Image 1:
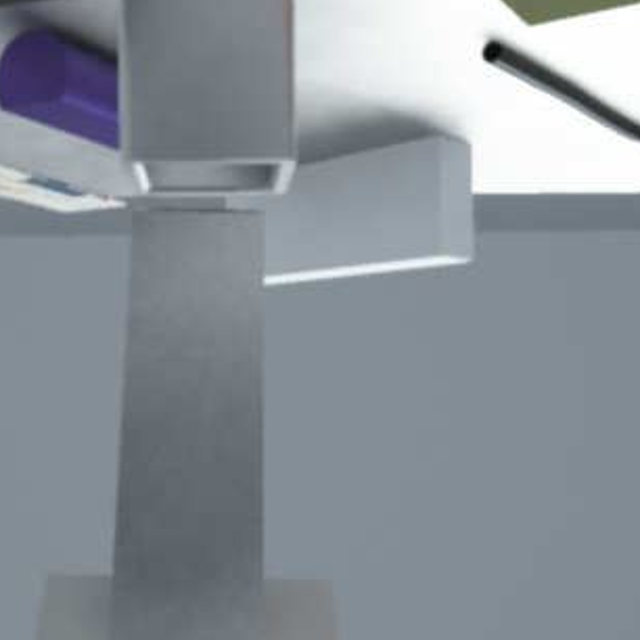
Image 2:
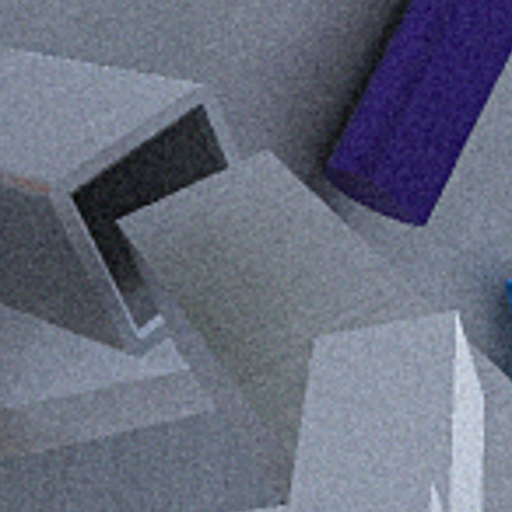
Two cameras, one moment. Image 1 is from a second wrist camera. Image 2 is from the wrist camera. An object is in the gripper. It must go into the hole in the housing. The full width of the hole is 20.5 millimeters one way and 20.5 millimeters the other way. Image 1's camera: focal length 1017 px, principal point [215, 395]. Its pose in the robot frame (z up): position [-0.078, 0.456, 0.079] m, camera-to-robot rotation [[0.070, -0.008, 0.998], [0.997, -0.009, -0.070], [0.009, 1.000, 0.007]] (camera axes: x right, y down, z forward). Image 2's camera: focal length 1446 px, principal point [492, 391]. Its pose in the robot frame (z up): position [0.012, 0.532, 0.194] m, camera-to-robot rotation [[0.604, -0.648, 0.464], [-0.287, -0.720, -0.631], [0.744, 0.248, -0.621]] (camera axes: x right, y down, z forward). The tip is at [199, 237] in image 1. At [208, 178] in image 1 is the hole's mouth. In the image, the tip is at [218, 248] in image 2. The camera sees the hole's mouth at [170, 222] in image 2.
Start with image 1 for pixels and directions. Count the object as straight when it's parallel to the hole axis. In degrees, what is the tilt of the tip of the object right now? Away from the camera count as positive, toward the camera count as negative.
+21°

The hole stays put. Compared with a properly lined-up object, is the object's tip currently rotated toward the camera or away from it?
The tip is rotated 21° away from the camera.

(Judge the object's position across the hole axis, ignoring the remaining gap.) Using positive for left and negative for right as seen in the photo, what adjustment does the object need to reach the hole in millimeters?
-1.5 mm

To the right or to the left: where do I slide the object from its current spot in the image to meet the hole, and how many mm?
To the right, 1.5 mm

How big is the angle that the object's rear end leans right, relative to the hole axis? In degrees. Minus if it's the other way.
-2
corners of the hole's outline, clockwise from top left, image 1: [140, 165], [275, 164], [269, 190], [149, 191]
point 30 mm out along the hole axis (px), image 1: [210, 364]
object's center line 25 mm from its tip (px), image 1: [195, 381]
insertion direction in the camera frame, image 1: [-0.01, -1.00, -0.01]
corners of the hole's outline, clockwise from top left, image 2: [74, 197], [199, 111], [255, 244], [142, 331]
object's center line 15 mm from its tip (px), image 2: [261, 299]
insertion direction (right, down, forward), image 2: [-0.74, -0.25, 0.62]
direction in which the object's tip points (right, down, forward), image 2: [-0.47, -0.47, 0.75]
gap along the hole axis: 9.6 mm
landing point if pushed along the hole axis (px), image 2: [171, 234]
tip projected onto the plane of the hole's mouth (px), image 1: [199, 178]

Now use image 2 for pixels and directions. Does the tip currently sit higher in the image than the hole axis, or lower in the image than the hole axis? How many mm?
1.5 mm lower

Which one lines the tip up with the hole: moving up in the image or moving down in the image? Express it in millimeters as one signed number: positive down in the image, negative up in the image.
-1.5
